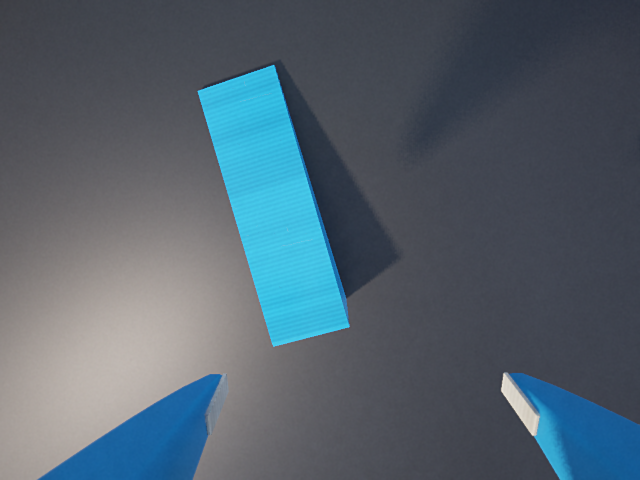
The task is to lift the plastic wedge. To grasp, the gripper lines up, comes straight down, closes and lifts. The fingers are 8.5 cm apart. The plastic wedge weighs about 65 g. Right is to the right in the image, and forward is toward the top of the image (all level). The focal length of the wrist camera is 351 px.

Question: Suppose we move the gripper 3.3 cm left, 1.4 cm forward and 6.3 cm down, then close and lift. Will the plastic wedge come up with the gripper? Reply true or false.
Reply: true

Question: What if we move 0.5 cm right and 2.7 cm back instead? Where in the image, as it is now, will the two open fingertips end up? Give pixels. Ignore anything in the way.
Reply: (249, 450) and (506, 451)

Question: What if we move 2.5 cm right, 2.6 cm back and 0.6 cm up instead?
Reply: (306, 466) and (579, 467)
